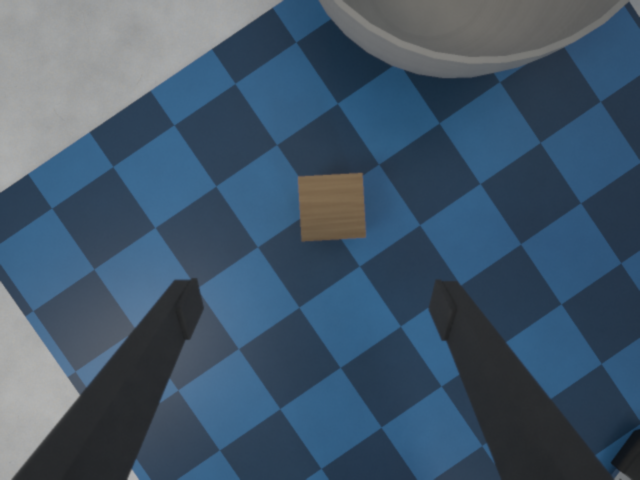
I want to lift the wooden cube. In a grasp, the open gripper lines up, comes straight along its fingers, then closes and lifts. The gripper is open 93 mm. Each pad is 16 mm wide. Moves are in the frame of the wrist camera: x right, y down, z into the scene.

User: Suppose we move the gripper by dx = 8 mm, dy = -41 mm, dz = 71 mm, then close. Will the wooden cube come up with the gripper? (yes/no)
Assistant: yes

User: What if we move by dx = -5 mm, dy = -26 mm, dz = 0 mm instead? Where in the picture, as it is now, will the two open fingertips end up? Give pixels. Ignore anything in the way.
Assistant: (189, 228) and (419, 230)

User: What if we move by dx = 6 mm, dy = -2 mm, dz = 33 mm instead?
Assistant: (237, 277) and (420, 278)

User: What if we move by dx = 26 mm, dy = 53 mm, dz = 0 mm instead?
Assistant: (266, 424) and (496, 425)

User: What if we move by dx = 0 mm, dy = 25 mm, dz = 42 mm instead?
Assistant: (230, 326) and (404, 327)

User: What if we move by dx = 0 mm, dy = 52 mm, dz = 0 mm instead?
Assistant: (201, 422) and (431, 422)

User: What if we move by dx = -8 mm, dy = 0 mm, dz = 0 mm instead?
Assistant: (182, 292) and (412, 293)
